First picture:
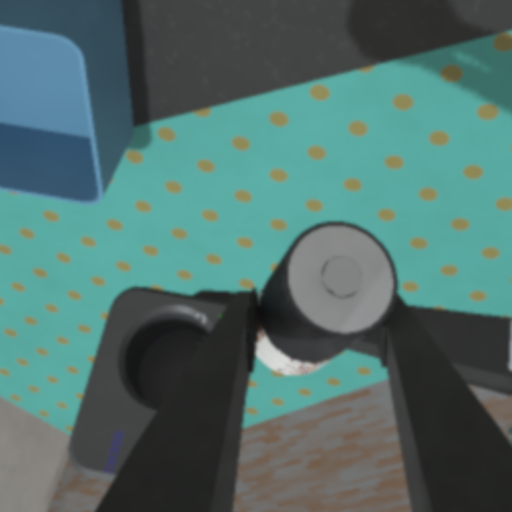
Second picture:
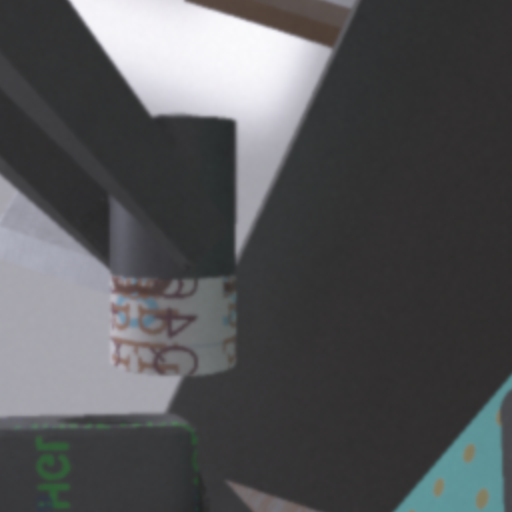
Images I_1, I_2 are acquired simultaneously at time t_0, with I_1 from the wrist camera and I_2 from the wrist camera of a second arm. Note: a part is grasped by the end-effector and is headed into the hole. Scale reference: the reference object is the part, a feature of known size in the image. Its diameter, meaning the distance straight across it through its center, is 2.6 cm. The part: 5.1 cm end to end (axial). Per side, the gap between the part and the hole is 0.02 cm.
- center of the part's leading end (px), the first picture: [293, 325]
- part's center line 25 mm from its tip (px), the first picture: [314, 304]
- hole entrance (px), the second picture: [114, 419]
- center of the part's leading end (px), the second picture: [172, 362]
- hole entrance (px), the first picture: [169, 356]
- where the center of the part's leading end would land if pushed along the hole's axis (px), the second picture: [175, 431]
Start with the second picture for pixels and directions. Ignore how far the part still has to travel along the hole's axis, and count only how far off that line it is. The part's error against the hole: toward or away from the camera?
Toward
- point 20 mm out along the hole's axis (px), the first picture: [159, 340]
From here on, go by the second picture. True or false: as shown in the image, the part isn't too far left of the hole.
True
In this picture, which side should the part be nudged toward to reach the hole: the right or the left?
It should be nudged toward the left.
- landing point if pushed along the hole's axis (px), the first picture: [293, 338]
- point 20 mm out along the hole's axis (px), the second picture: [112, 341]
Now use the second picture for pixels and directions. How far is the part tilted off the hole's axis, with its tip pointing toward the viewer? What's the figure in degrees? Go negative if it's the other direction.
-12
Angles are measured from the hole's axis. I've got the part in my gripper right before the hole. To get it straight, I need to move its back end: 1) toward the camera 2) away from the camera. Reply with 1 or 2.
2
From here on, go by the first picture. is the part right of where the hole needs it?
yes
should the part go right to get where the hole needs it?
no
